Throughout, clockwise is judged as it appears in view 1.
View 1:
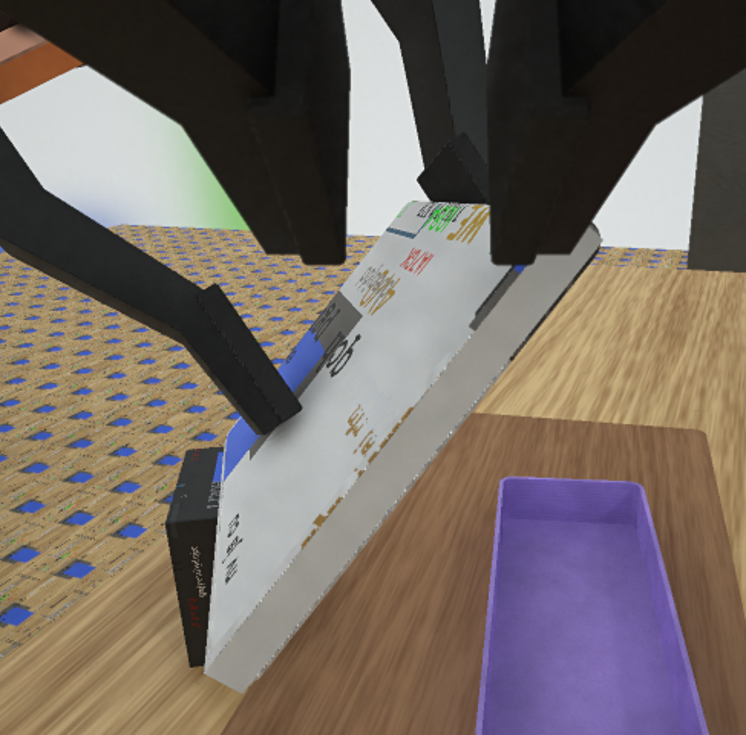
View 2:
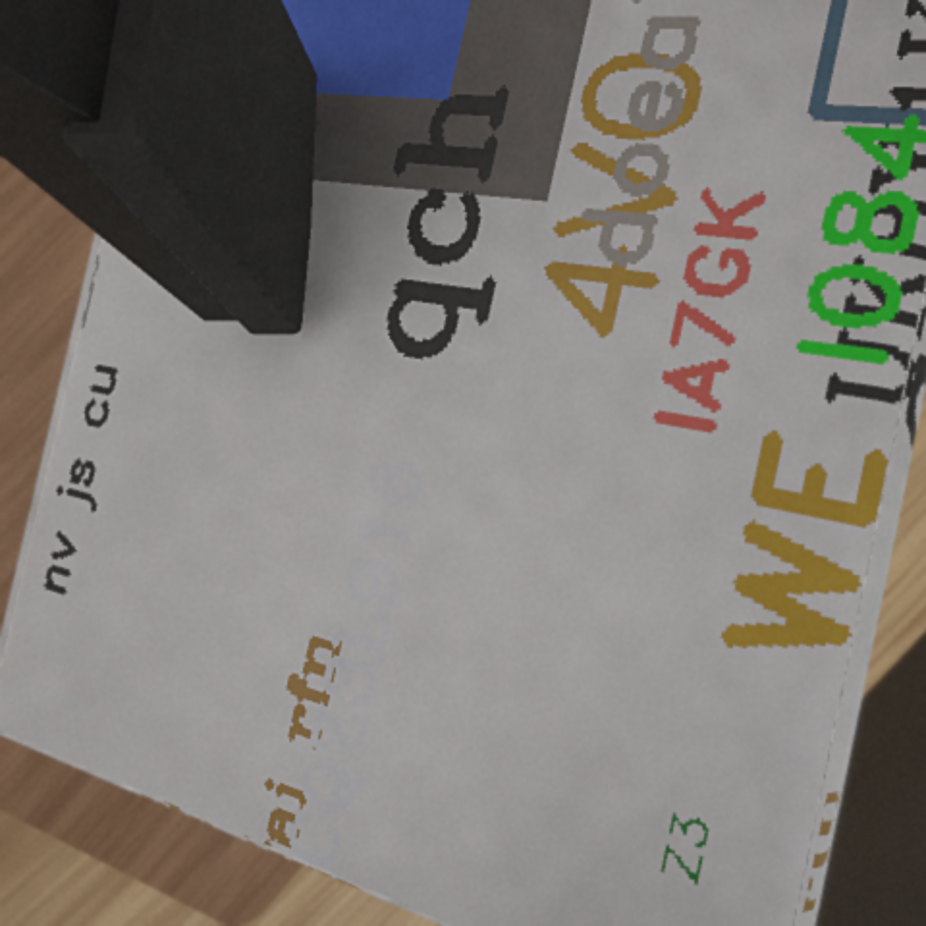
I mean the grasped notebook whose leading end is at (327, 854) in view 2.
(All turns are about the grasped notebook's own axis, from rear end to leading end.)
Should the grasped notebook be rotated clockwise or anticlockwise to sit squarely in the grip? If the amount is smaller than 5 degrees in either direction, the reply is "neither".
Clockwise
